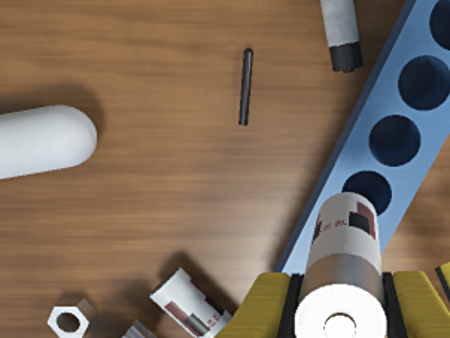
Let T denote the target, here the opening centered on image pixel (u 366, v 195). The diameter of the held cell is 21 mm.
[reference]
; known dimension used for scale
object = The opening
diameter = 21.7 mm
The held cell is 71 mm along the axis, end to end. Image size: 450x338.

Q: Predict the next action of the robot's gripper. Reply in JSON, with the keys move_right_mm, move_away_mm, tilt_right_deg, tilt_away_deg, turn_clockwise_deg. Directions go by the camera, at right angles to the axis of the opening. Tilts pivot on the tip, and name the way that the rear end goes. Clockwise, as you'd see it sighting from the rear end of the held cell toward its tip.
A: {"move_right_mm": 8.6, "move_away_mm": 3.5, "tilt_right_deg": 2, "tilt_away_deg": -1, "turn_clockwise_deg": 0}
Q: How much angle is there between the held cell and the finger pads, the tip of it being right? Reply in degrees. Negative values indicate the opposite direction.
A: 2
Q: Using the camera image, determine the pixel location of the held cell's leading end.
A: (347, 220)
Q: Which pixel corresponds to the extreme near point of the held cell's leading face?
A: (343, 192)
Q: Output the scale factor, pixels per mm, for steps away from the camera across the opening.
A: 2.2
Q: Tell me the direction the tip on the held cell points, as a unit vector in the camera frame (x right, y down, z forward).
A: [0.03, -0.33, 0.94]
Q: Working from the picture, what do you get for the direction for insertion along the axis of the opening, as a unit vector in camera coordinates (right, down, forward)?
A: [-0.01, -0.32, 0.95]
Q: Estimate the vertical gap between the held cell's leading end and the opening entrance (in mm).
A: 40.1 mm
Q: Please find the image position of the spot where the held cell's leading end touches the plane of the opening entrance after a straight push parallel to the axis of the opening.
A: (345, 189)
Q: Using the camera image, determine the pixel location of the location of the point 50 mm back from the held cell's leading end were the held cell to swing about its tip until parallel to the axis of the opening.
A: (350, 283)
